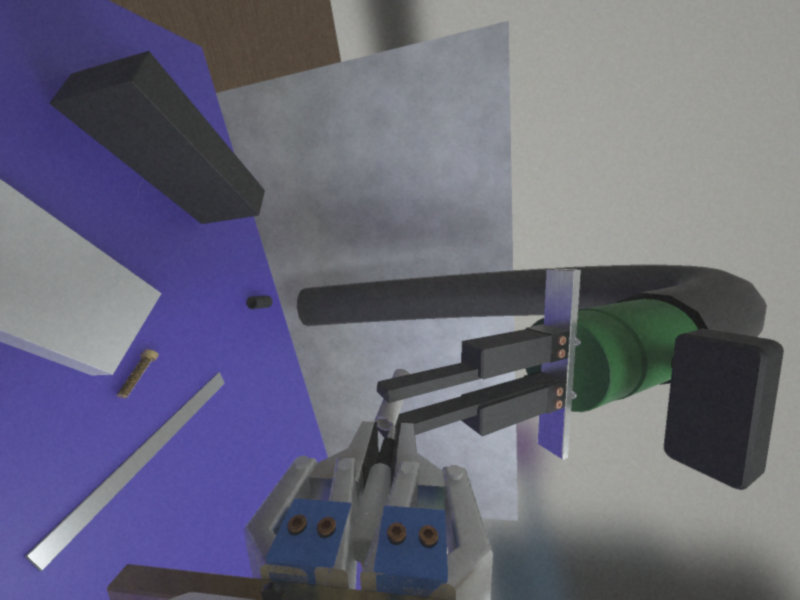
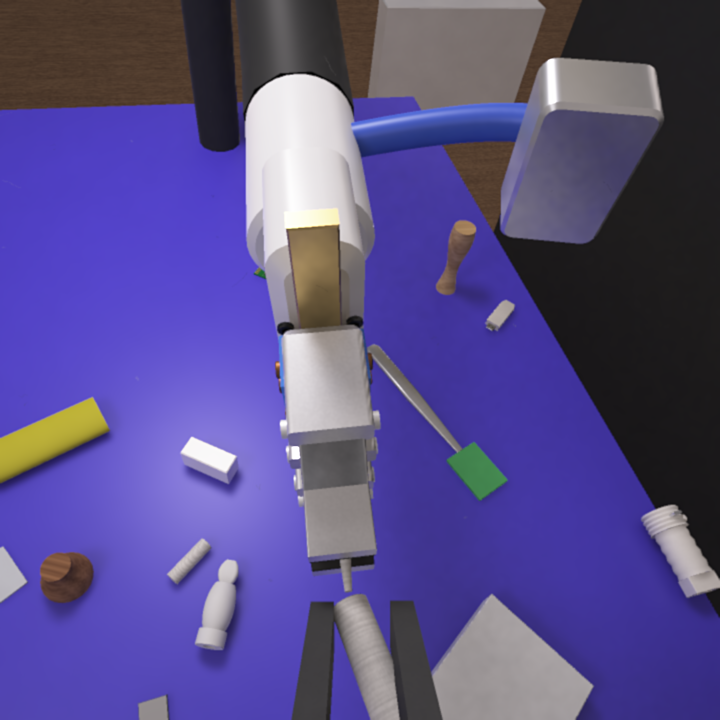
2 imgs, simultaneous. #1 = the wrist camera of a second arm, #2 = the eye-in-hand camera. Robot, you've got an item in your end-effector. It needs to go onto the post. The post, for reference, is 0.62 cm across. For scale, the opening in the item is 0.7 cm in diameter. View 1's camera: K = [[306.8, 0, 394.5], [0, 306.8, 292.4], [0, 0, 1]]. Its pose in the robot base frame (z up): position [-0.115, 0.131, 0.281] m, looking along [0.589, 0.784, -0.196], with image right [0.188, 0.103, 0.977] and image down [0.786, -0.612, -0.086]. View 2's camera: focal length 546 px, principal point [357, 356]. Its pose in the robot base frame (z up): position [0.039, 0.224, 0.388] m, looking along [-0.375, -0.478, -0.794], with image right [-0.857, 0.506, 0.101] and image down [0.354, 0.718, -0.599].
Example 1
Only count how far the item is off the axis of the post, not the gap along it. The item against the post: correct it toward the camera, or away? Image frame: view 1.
toward the camera

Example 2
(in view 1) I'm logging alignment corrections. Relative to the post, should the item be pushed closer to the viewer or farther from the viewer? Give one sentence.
It should be pushed closer to the viewer.

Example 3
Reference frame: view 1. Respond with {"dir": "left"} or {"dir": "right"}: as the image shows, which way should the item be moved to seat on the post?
{"dir": "right"}

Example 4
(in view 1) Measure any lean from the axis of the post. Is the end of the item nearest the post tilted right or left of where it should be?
left

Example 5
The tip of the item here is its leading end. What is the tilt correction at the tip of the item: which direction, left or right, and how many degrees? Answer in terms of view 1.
Right, 4°

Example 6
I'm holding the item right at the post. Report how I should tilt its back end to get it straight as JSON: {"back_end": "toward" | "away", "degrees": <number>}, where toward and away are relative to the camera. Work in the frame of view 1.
{"back_end": "away", "degrees": 18}
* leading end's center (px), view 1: [384, 424]
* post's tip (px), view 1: [393, 427]
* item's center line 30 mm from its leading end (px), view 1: [402, 376]
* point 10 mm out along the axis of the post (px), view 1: [396, 413]
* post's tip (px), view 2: [348, 591]
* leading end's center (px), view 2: [348, 603]
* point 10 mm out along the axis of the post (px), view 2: [353, 636]
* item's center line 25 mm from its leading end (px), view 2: [391, 712]
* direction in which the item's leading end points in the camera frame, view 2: [-0.38, -0.65, 0.65]
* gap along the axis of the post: 1.9 mm
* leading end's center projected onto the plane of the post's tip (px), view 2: [347, 595]
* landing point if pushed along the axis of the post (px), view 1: [383, 426]

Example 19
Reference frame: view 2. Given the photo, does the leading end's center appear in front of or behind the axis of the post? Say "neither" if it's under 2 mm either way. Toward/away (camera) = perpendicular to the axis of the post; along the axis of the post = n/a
behind

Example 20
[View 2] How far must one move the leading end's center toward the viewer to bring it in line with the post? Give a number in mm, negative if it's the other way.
4.3
